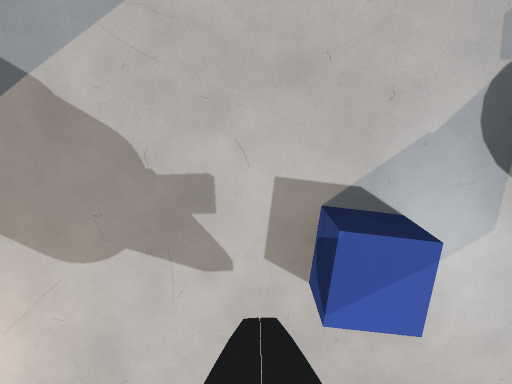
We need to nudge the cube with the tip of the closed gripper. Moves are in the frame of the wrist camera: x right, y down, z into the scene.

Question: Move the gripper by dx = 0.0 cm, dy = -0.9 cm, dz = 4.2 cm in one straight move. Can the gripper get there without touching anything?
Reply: No.

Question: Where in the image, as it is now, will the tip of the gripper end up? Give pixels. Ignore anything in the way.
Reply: (258, 280)

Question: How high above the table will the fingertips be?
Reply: -0.8 cm

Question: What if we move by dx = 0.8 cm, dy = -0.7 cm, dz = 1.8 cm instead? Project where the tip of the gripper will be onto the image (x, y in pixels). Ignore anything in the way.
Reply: (275, 295)

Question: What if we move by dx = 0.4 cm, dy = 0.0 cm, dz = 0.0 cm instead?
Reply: (268, 322)
